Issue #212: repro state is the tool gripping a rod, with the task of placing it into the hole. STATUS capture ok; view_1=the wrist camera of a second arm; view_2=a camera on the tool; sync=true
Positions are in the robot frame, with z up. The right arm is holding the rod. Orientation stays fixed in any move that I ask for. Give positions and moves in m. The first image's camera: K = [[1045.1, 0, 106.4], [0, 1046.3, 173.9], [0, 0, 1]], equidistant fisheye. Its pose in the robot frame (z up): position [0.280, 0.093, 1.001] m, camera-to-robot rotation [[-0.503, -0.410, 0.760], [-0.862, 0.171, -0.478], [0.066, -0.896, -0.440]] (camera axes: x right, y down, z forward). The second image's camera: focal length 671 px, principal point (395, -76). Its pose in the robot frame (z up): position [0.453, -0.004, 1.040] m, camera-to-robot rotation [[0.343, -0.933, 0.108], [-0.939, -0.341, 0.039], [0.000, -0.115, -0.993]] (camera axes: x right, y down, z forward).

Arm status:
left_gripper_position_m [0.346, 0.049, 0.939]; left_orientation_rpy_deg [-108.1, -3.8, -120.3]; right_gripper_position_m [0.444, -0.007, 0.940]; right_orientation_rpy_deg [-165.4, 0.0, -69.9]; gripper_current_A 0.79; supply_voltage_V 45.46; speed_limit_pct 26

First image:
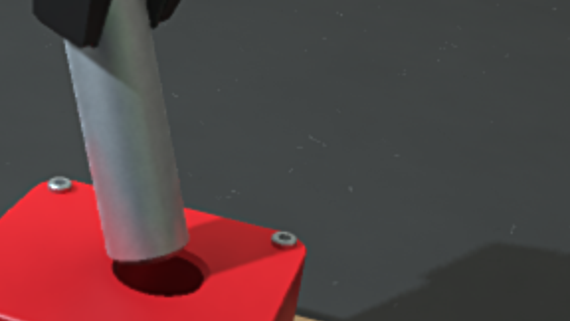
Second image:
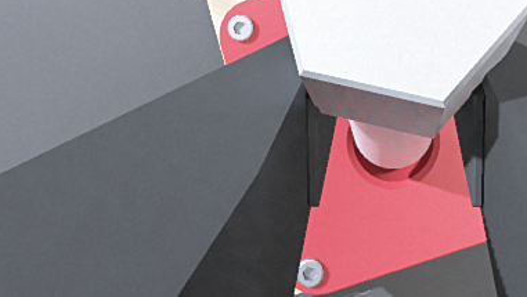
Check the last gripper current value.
0.79 A
